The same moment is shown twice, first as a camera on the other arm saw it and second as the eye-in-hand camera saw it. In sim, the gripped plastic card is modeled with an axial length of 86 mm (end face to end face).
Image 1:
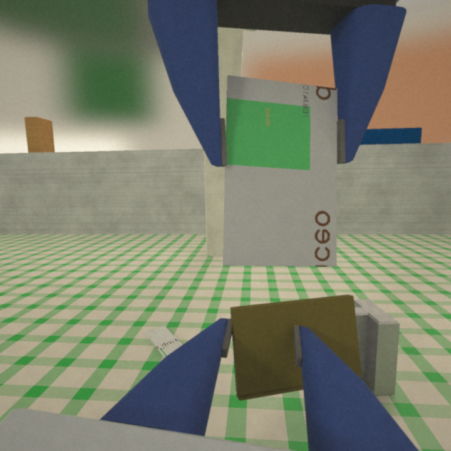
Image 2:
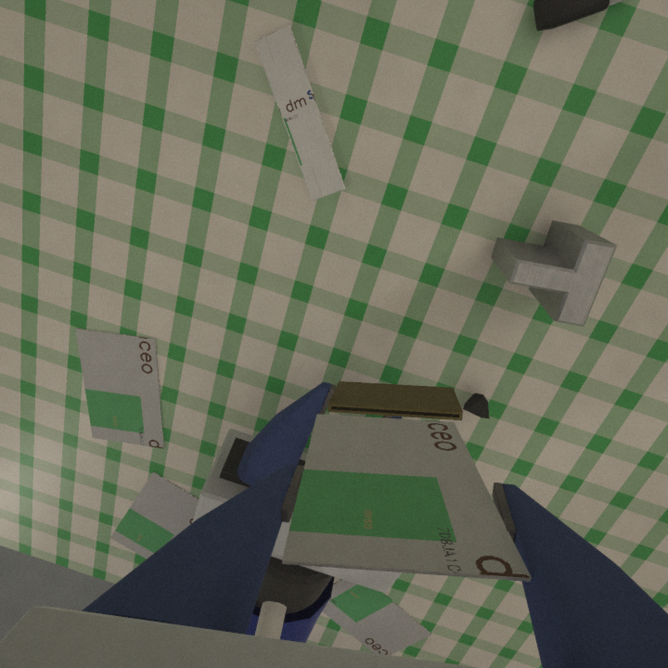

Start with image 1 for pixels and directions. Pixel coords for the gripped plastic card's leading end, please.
(281, 266)

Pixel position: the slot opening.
(293, 300)

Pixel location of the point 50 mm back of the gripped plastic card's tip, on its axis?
(282, 157)

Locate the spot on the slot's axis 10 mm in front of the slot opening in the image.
(291, 278)

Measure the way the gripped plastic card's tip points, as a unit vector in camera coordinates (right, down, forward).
[-0.02, 1.00, -0.05]

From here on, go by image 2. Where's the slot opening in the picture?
(394, 411)

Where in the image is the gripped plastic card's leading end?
(384, 418)

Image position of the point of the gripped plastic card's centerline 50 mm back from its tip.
(393, 484)

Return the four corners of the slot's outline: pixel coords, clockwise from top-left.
(333, 406), (457, 414), (457, 417), (333, 409)

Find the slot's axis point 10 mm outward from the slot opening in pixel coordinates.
(393, 419)

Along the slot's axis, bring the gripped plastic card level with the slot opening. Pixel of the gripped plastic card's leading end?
(385, 406)

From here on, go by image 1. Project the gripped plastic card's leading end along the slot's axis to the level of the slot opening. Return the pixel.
(284, 301)

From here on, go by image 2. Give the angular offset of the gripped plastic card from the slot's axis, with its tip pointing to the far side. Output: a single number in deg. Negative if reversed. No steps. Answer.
-3

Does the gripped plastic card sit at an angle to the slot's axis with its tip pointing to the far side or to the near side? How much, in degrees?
Near side, 3°

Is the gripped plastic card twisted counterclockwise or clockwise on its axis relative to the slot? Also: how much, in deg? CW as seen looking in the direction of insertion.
Clockwise, 1°

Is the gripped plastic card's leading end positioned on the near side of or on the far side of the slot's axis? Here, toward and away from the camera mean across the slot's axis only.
Near side

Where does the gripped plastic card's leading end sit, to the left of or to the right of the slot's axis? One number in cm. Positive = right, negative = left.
-0.36

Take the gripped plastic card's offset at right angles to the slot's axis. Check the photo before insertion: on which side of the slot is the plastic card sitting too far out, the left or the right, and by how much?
The left, 3.6 mm

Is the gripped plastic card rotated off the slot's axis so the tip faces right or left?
Left

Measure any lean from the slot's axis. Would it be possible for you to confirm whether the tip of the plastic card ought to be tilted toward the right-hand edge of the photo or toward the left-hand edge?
It ought to be tilted toward the right-hand edge.

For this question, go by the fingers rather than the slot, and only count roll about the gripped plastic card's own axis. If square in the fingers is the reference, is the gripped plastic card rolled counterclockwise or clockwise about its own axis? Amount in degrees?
Clockwise, 1°
